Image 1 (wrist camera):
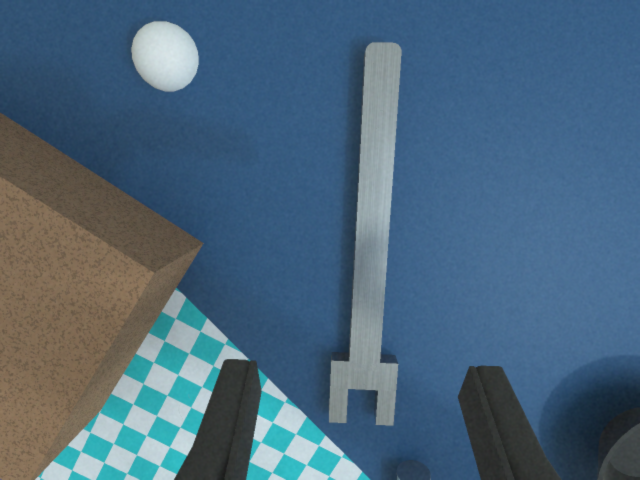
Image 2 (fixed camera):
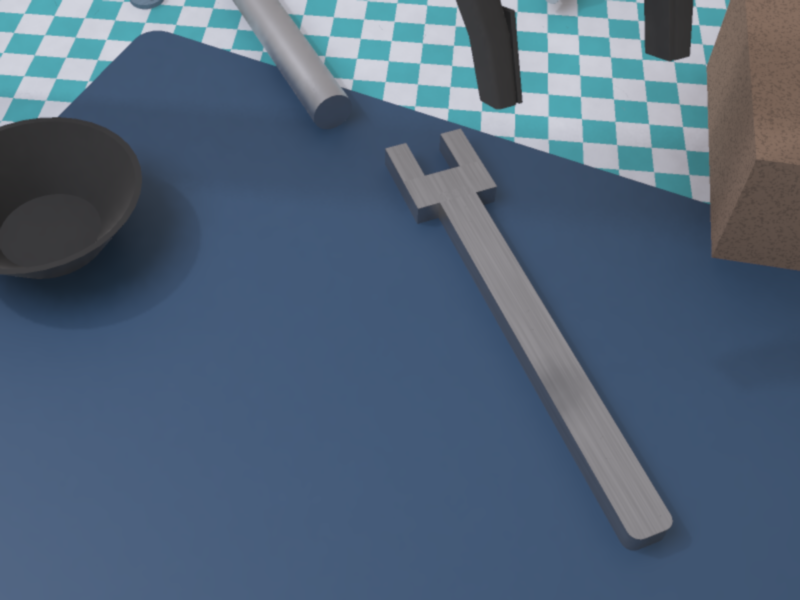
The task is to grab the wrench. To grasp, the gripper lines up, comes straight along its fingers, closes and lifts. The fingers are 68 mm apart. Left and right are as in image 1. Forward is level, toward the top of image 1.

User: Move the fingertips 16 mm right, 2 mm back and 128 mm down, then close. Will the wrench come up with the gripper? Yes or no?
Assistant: No

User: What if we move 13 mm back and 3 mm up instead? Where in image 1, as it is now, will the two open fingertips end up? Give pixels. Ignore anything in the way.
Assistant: (259, 414) and (462, 420)
